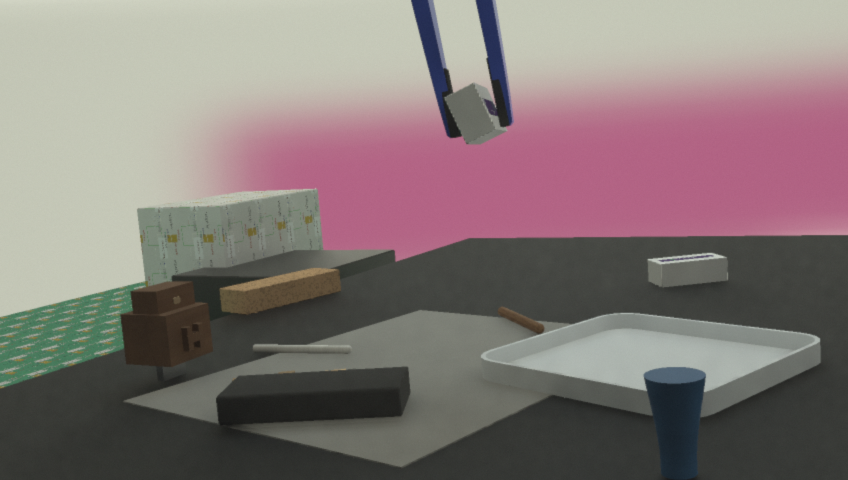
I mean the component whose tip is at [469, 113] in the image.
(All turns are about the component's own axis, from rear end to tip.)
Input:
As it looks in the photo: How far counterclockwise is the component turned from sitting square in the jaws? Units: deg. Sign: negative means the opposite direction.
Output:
14
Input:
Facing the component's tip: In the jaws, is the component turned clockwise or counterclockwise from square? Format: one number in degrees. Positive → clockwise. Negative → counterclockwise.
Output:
-14
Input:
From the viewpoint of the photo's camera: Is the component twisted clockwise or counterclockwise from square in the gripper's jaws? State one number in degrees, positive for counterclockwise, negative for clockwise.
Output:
14
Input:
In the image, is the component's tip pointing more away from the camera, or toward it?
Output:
toward
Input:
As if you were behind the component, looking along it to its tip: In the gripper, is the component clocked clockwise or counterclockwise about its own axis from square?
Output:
clockwise
